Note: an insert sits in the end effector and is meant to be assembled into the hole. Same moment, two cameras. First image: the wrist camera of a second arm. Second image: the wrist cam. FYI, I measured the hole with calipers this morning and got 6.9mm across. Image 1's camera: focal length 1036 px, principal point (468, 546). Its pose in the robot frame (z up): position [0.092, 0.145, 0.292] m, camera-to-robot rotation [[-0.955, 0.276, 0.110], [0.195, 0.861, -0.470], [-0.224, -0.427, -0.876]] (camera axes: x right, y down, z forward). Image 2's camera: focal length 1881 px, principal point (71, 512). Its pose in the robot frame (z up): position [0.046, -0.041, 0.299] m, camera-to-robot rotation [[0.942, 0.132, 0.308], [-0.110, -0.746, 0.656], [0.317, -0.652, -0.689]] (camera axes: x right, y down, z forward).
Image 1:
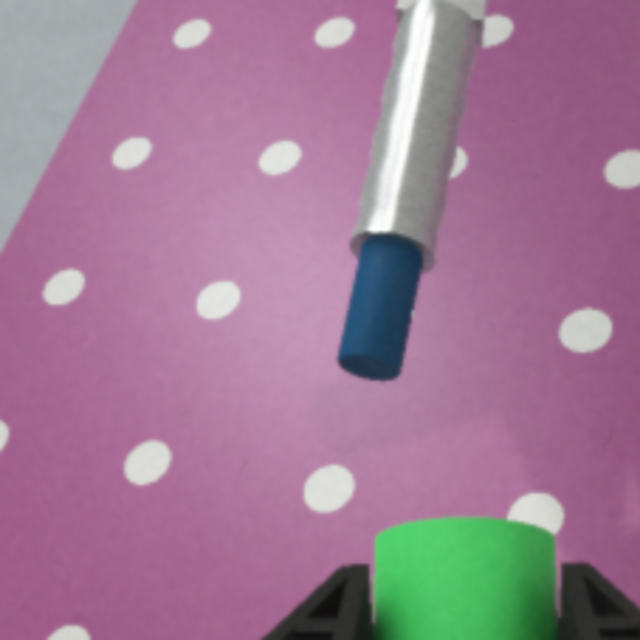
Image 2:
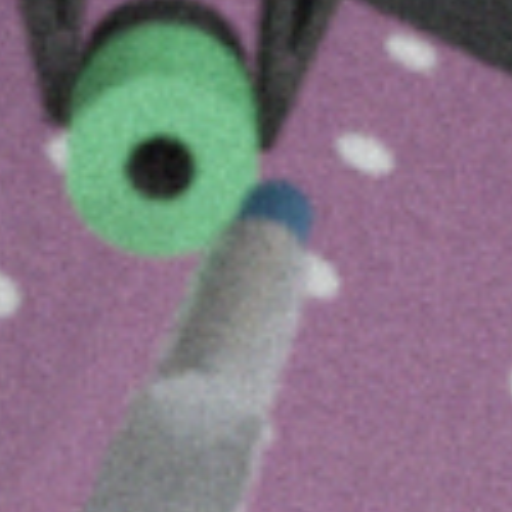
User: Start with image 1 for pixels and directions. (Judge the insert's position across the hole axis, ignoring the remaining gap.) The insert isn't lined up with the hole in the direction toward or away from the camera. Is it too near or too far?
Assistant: Too near

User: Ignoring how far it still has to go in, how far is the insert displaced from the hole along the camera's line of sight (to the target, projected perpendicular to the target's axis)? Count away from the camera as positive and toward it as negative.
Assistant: -3.9 mm

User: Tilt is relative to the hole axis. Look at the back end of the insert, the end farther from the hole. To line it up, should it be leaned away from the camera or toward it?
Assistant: Away

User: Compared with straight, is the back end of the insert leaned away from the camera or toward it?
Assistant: Toward the camera

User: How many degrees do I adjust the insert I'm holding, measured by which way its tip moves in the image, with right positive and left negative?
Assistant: 10°
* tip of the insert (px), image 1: (368, 368)
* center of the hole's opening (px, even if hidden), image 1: (465, 542)
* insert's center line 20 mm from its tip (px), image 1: (405, 189)
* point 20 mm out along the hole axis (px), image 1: (463, 355)
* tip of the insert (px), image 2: (276, 213)
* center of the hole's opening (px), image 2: (160, 168)
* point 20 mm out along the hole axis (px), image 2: (158, 263)
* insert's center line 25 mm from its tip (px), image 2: (230, 337)
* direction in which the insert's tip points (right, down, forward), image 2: [0.23, -0.50, 0.84]
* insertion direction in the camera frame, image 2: [0.05, -0.55, 0.83]
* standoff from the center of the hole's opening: 16.7 mm
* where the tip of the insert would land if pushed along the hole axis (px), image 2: (268, 137)
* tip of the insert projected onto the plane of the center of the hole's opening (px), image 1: (366, 531)

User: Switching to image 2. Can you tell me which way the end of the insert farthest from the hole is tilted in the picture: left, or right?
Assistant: Left

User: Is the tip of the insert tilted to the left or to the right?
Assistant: The tip is tilted to the right.
